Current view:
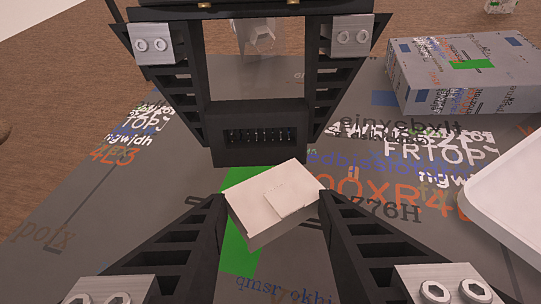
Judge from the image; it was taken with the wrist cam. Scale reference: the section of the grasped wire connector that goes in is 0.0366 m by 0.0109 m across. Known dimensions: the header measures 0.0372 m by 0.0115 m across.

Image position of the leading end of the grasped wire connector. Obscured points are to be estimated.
[260, 181]

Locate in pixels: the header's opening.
[260, 138]

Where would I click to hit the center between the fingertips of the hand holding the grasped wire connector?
[272, 203]

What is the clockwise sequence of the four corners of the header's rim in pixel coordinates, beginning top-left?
[222, 129], [297, 126], [296, 146], [225, 149]

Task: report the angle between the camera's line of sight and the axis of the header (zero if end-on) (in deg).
30.2°

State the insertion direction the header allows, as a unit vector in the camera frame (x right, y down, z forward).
[-0.02, -0.55, 0.84]

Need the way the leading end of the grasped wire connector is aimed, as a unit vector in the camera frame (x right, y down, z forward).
[-0.55, -0.59, 0.59]

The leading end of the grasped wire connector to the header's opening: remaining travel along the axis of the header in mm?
25.8 mm

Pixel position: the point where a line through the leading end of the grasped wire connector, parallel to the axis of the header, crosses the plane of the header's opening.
[260, 149]

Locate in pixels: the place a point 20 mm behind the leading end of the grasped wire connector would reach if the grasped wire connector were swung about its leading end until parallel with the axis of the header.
[259, 214]

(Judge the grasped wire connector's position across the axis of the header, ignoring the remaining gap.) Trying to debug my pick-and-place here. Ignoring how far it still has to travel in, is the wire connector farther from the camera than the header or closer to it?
Farther

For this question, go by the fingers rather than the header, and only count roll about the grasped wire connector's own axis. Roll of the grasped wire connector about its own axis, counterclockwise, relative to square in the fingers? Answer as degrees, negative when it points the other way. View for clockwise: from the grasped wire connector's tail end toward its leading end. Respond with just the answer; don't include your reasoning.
-3.6

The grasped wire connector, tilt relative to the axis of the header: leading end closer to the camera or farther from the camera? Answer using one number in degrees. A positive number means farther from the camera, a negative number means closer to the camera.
-10.0

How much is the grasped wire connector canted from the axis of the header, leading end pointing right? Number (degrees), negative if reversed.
-32.6
